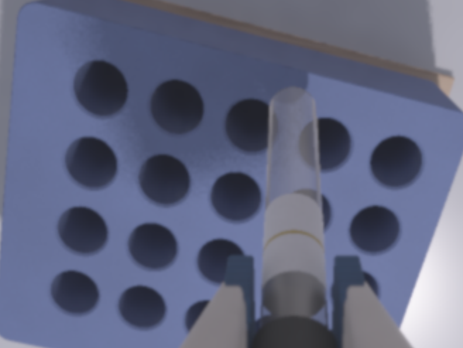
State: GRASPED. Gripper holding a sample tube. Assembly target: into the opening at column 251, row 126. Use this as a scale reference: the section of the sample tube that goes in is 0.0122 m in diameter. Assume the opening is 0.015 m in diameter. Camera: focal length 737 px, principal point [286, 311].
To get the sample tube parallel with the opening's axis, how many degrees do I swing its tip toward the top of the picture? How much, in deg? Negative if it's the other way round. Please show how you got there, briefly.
Tip at [292, 107]
50 mm back along its center line: [293, 215]
If it were straight, that would be at [294, 158]
The difference has a component of 58.7 px toward the bottom of the picture
At about 4.66 px/mm, that's 58.7 / 4.66 = 12.6 mm
Its tail end leans asin(12.6 / 50) = 15° that way, so its tip points toward the top of the picture
So: -15
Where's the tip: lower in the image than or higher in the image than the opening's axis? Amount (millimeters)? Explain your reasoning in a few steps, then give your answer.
Tip at [292, 107], opening at [251, 126]
Gap along the axis ≈ 9.3 mm
Pushed straight in, it lands at [292, 100]
Its miss has a component of 26.1 px toward the top of the picture
Scale that way ≈ 3.66 px/mm
Offset = 26.1 / 3.66 = 7.1 mm
So: Higher, 7.1 mm
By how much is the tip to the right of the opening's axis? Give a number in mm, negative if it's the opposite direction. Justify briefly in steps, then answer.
Tip at [292, 107], opening at [251, 126]
Gap along the axis ≈ 9.3 mm
Pushed straight in, it lands at [292, 100]
Its miss has a component of 41.2 px right
Scale that way ≈ 3.61 px/mm
Offset = 41.2 / 3.61 = 11.4 mm
So: 11.4
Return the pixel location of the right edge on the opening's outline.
[278, 126]
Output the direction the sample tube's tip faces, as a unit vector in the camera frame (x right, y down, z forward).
[0.00, -0.66, 0.75]
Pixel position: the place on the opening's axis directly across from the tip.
[250, 134]
